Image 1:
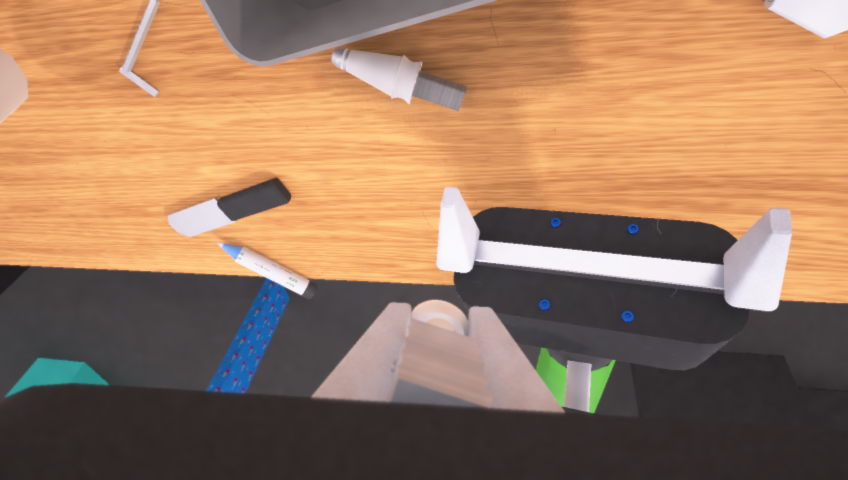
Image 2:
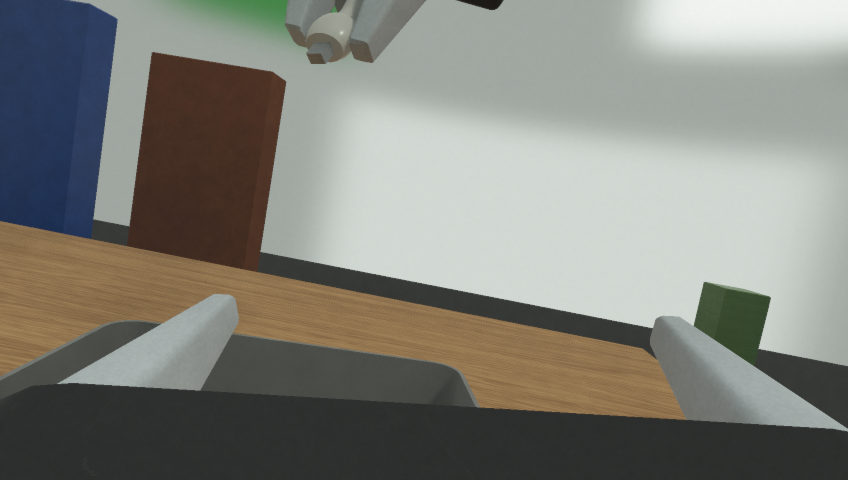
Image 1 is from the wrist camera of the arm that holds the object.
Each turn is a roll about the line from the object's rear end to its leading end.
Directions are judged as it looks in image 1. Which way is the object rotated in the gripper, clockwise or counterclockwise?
clockwise
